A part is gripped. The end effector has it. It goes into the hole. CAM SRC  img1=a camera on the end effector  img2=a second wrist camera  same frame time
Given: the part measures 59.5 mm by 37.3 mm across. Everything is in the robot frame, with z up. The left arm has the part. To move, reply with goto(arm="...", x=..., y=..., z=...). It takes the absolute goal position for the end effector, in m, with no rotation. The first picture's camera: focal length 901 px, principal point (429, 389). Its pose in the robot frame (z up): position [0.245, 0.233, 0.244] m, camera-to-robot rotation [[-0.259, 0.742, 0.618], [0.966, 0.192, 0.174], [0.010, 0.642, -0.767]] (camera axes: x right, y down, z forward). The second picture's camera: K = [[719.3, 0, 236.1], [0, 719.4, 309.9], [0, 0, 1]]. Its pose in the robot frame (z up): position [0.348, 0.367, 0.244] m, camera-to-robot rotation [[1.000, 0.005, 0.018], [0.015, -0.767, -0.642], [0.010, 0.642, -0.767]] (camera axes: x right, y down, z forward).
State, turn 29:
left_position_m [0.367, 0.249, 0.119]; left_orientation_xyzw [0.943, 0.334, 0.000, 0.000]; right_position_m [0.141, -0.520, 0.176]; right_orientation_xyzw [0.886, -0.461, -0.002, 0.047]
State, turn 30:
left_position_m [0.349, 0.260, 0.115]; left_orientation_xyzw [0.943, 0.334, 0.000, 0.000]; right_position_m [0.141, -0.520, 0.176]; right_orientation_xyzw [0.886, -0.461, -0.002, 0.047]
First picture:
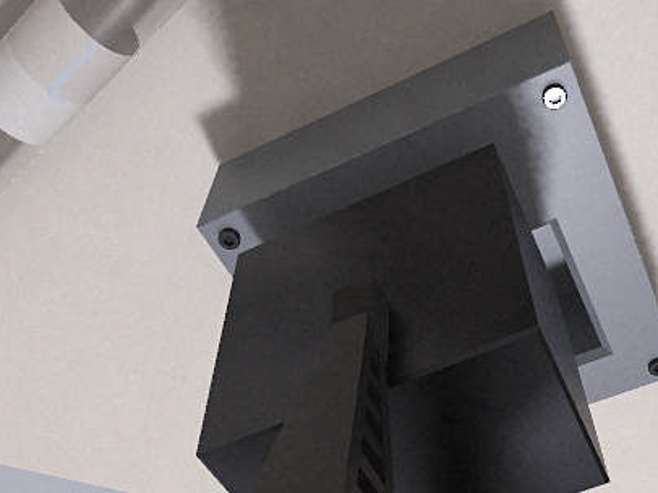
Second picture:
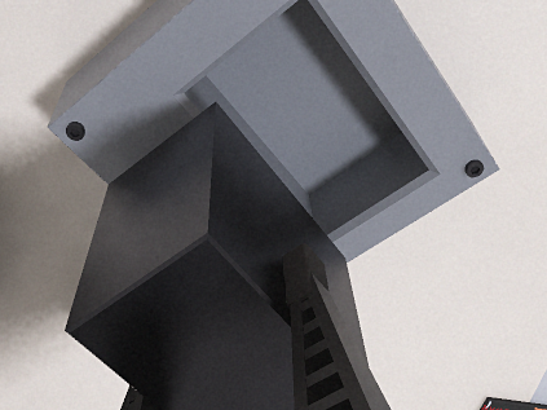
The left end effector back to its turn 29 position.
goto(arm="left", x=0.367, y=0.249, z=0.119)

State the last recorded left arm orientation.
[0.943, 0.334, 0.000, 0.000]

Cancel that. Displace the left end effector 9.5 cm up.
goto(arm="left", x=0.349, y=0.260, z=0.210)
